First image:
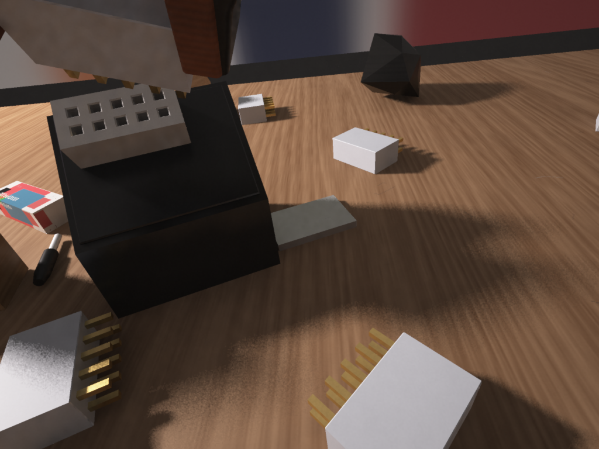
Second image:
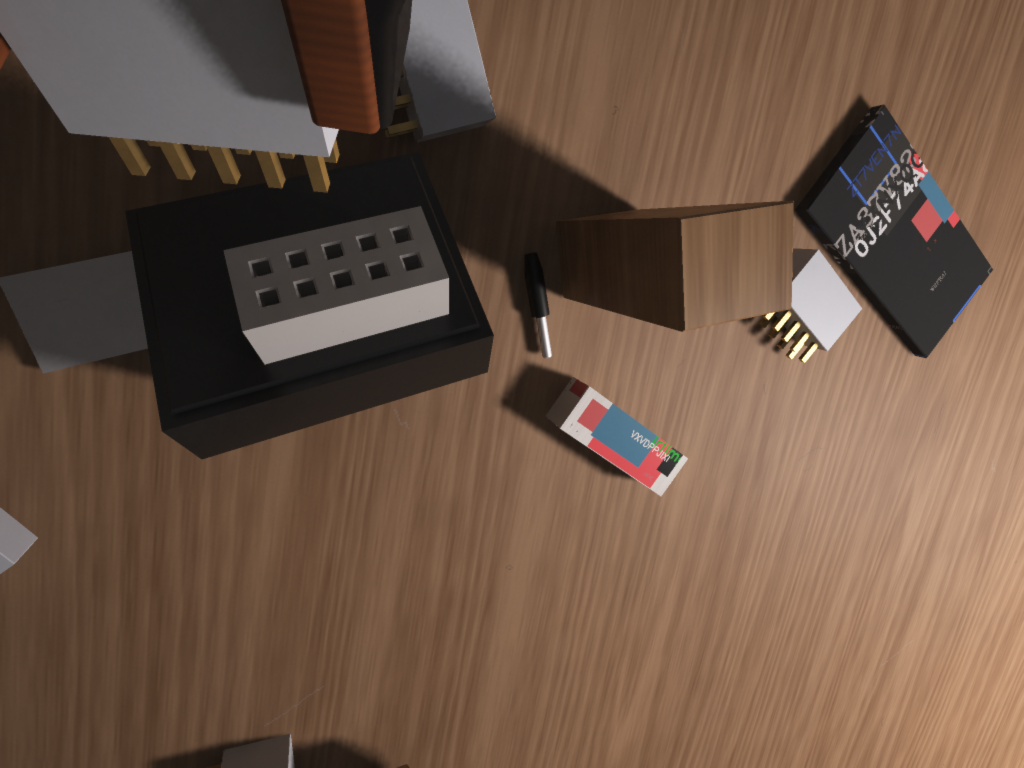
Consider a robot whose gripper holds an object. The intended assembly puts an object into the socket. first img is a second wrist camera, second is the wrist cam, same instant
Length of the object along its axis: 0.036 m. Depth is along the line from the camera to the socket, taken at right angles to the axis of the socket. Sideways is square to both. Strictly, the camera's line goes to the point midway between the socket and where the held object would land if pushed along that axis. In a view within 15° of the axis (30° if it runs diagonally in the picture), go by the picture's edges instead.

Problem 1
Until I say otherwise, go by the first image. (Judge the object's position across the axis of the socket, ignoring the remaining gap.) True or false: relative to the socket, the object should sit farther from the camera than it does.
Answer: True
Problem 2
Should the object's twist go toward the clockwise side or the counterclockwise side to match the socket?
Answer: counterclockwise
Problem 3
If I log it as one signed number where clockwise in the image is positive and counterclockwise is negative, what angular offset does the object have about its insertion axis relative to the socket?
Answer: 24.9°
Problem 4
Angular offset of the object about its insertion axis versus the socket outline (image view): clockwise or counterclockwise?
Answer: clockwise
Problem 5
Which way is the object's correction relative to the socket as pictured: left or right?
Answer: Left
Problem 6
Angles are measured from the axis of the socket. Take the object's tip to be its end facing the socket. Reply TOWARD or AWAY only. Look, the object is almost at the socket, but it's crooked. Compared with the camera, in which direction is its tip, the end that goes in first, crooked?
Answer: AWAY
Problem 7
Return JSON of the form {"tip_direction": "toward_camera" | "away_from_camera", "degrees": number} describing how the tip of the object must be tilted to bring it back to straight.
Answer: {"tip_direction": "toward_camera", "degrees": 7.2}
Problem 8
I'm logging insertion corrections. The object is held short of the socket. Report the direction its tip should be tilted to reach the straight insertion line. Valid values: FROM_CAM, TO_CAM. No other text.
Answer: TO_CAM
